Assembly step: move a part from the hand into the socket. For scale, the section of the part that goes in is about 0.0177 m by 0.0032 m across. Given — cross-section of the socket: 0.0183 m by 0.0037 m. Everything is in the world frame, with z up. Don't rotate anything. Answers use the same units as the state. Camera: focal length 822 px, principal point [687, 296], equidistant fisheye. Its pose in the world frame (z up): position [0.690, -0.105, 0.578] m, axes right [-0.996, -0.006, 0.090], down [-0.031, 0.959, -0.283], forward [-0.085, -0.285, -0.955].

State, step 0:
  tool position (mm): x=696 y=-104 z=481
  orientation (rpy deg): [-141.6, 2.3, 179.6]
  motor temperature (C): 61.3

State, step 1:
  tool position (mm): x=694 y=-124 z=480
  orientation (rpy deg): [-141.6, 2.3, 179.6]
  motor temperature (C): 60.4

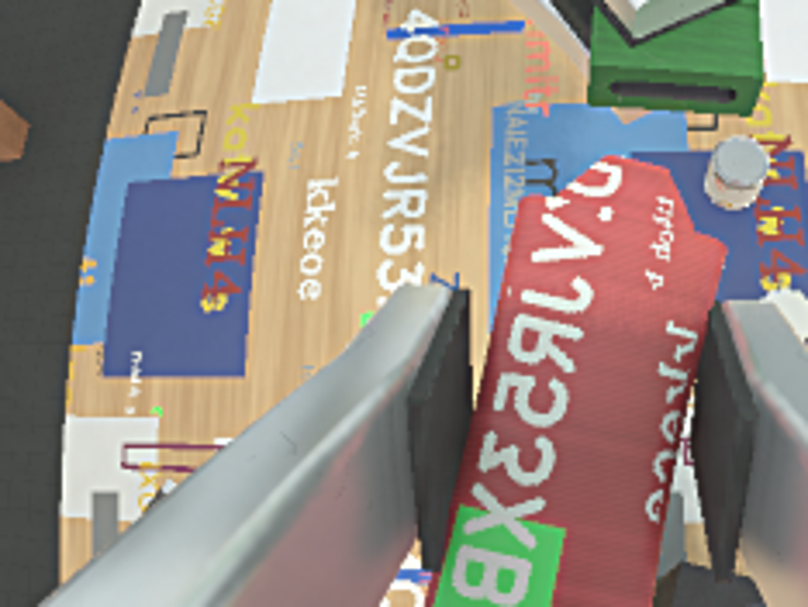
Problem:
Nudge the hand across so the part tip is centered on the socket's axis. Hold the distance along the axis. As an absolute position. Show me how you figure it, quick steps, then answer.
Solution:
Now at x=694 y=-124 z=480
Move by x=-5 y=0 z=-3
x: 694 - 5 = 689
y: -124 + 0 = -124
z: 480 - 3 = 477
Final answer: x=689 y=-124 z=477
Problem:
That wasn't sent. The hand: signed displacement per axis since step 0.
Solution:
x=-2 y=-20 z=-1
